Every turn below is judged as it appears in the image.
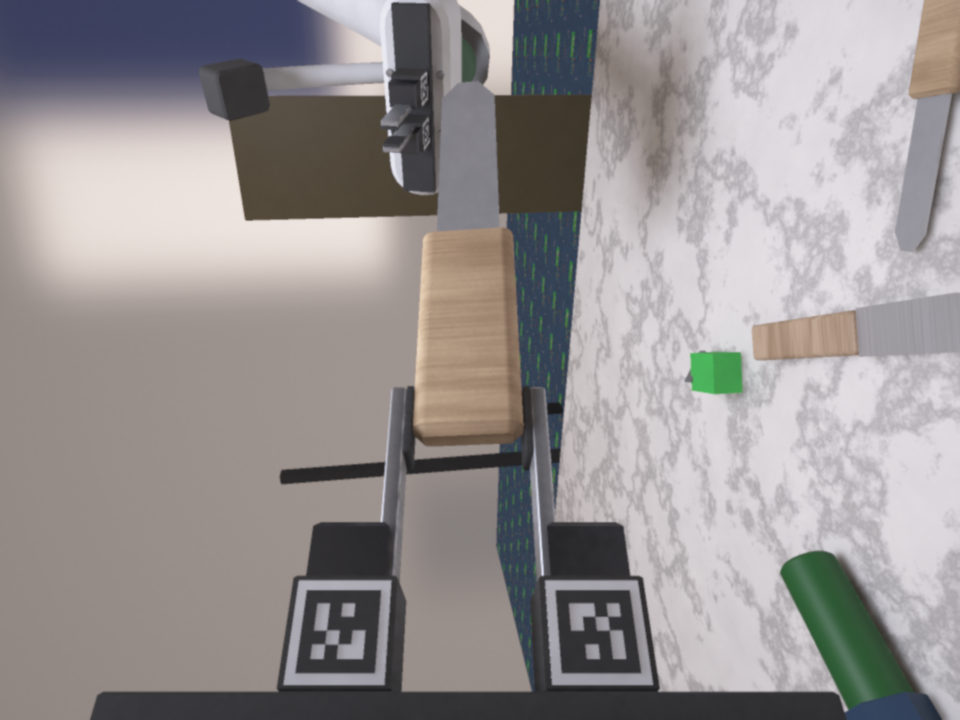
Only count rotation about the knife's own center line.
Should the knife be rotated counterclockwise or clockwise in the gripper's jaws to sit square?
clockwise
